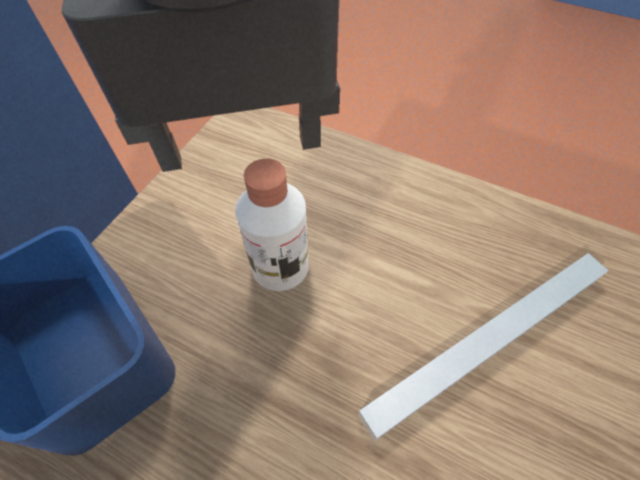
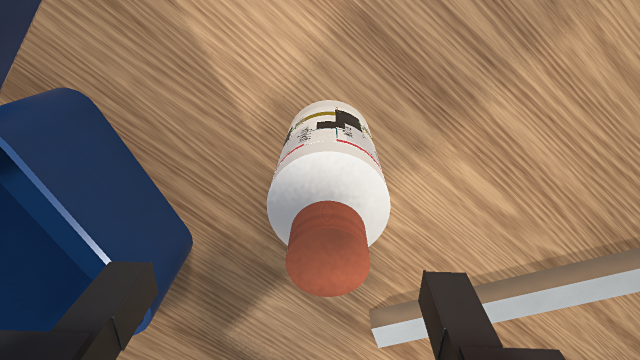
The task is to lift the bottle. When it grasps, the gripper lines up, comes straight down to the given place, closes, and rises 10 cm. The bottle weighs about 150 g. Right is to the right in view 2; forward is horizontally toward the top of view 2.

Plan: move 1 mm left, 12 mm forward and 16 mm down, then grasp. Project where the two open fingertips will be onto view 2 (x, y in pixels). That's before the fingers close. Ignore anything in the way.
(165, 212) and (408, 219)

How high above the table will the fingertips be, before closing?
120 mm

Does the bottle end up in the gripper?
No.
